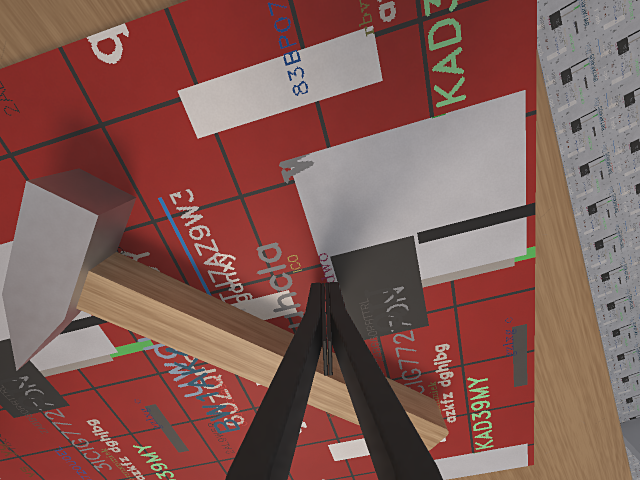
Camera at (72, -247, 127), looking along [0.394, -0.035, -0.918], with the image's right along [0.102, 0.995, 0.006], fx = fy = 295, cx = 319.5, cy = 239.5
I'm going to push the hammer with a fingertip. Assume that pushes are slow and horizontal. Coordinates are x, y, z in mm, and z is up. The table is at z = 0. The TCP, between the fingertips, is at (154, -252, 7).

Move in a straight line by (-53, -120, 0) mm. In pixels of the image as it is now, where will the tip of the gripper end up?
(34, 218)

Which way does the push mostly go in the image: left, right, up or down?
left

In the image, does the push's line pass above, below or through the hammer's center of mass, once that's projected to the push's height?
Above it

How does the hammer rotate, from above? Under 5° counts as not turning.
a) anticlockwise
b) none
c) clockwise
a
